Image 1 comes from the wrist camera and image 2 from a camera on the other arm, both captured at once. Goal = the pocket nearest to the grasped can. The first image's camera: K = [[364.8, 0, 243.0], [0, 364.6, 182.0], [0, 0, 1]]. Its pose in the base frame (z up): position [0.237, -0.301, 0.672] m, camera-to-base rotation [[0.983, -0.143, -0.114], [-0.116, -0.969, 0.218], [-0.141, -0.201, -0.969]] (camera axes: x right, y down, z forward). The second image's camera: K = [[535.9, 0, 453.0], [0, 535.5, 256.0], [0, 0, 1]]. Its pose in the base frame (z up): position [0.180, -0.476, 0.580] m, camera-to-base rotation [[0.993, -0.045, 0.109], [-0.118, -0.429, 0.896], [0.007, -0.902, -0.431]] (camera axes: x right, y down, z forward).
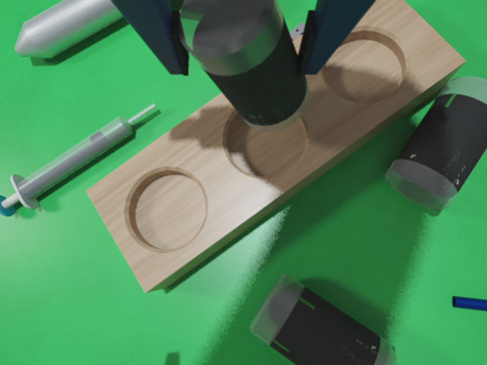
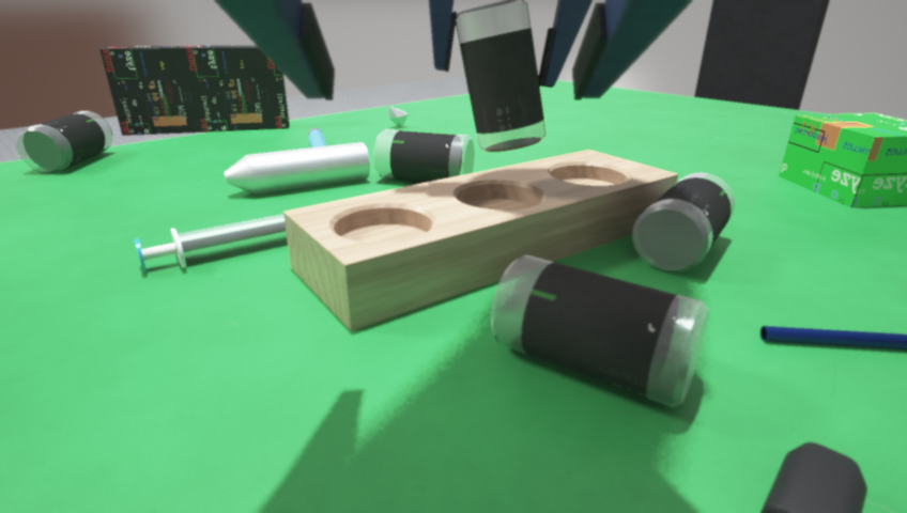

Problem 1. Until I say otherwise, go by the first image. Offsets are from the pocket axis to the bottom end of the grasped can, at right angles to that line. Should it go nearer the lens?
Yes
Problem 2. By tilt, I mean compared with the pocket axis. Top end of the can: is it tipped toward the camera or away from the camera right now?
away
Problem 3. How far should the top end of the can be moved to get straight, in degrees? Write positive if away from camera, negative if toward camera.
-6°
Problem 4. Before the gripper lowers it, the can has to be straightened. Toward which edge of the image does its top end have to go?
Right
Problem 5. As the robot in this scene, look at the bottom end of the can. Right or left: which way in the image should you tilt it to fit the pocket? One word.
left
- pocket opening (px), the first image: [265, 136]
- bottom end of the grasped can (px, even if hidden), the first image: [275, 101]
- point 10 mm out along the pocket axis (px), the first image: [263, 129]
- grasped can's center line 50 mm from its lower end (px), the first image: [233, 28]
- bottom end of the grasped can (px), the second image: [513, 144]
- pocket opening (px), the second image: [499, 193]
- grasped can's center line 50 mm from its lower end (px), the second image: [494, 31]
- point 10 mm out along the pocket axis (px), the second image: [500, 173]
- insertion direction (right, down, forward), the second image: [-0.01, 0.90, 0.43]
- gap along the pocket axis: 21 mm
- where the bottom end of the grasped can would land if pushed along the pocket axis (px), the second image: [510, 187]
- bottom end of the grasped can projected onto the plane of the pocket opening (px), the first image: [277, 118]
